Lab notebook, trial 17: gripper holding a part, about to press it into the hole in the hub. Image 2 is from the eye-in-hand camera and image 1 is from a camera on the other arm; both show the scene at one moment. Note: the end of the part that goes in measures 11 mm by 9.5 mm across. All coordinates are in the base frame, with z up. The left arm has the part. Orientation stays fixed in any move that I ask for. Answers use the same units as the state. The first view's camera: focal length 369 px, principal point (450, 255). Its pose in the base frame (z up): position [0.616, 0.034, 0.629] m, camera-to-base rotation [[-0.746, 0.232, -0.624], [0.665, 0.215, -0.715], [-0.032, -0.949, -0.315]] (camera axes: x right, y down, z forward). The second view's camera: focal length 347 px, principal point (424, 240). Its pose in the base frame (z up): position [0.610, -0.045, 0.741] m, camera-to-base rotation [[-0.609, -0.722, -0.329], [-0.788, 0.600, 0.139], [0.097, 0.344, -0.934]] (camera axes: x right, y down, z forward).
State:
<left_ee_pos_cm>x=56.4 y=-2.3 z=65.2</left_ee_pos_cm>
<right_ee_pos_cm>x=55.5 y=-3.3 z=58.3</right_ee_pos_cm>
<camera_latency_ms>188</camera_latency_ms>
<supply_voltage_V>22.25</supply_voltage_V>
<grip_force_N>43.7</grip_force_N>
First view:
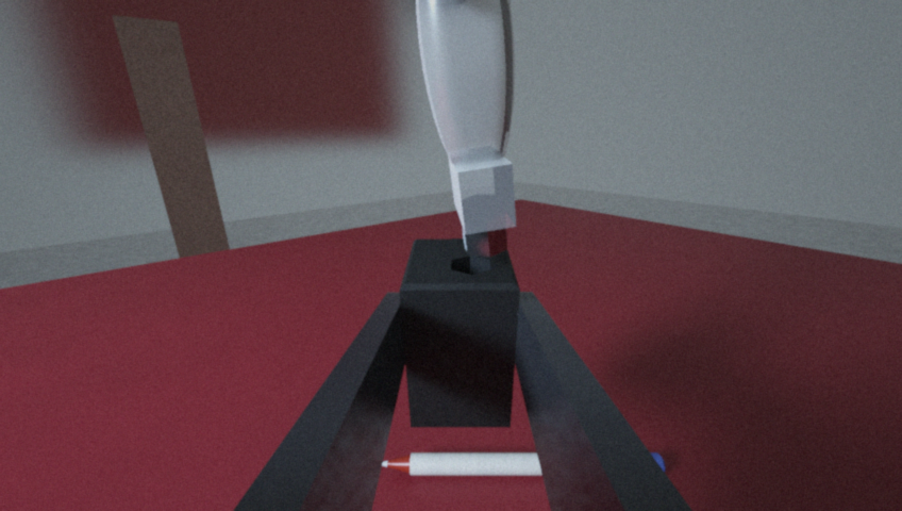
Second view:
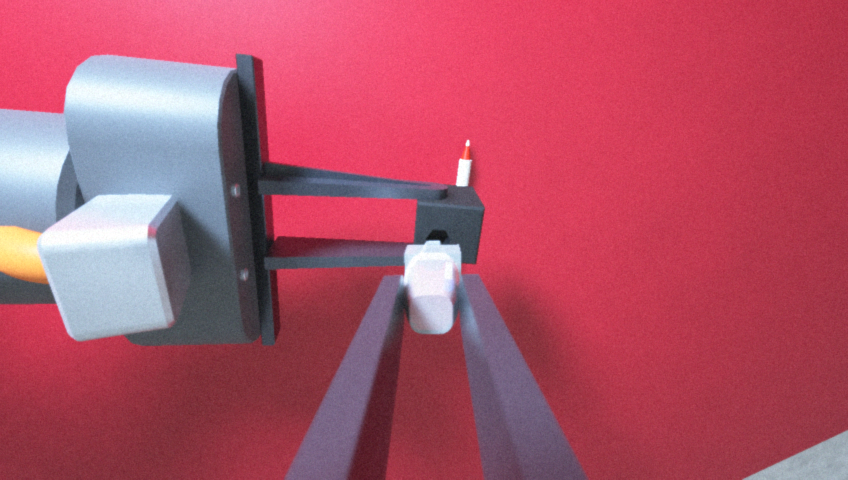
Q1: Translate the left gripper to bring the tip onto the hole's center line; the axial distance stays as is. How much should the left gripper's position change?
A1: x=0.1 y=-0.4 z=0.0
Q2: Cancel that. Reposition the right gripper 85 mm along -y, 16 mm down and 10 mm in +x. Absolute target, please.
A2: x=56.5 y=-11.8 z=56.7
